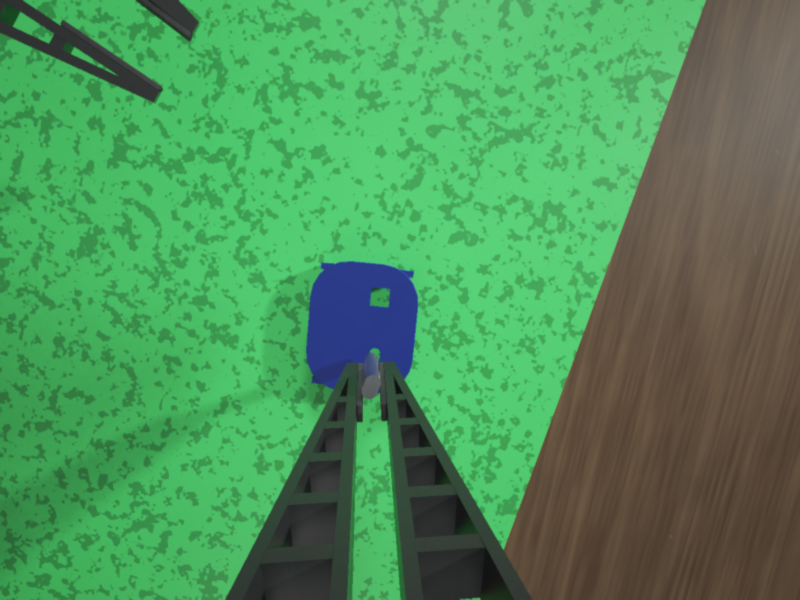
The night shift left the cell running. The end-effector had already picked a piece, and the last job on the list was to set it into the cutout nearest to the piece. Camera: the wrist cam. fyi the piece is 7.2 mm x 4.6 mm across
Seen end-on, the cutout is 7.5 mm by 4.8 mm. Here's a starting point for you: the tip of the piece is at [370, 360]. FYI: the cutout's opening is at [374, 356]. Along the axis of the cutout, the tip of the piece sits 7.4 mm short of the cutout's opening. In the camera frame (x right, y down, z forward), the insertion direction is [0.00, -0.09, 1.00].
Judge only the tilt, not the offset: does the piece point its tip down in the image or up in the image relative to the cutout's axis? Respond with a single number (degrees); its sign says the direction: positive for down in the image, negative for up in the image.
+6.2
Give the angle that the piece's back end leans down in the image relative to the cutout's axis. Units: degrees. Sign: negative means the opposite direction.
-6.2
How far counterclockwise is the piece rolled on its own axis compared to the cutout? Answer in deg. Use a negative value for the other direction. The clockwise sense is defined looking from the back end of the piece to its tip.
-15.9
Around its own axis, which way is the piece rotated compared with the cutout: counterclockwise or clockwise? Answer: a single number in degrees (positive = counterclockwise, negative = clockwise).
-15.9
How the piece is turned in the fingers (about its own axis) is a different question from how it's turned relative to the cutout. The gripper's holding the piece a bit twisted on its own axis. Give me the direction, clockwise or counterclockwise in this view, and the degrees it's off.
Clockwise, 22.6°
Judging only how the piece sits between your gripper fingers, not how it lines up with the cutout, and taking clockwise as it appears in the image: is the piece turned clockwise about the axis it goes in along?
Yes
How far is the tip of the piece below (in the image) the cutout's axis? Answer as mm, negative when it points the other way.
0.0
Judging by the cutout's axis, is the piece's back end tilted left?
no
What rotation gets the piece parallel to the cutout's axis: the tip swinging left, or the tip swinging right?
right
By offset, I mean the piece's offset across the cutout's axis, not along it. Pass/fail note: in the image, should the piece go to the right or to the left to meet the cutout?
To the right
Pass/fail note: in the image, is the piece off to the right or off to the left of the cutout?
Off to the left
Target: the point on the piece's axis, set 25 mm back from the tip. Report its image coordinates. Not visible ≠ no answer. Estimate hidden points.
[370, 368]
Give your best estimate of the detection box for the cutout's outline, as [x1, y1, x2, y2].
[369, 348, 380, 364]
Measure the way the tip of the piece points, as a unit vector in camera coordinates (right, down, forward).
[-0.08, 0.02, 1.00]
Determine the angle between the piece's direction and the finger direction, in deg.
21.0
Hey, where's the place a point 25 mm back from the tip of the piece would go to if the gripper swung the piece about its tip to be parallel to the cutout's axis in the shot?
[365, 376]
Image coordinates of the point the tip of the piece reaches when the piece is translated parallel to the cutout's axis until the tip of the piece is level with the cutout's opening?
[371, 356]
